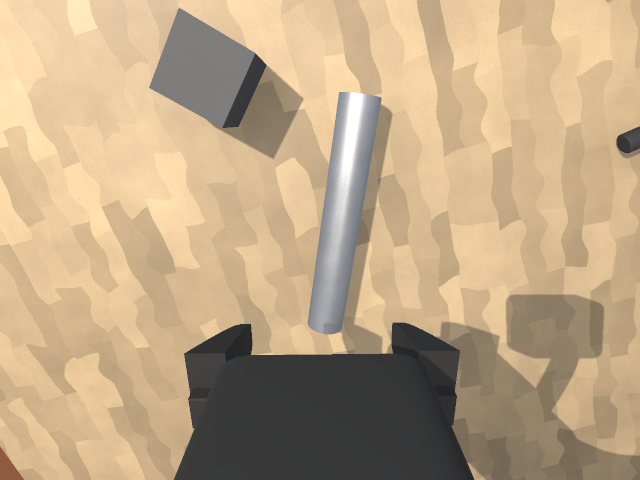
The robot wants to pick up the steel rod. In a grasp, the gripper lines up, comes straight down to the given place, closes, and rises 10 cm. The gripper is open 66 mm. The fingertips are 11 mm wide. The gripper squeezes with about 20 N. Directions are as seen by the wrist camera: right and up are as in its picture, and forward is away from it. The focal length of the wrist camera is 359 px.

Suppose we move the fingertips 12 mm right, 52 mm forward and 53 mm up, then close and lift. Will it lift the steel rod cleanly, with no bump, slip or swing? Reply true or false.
false
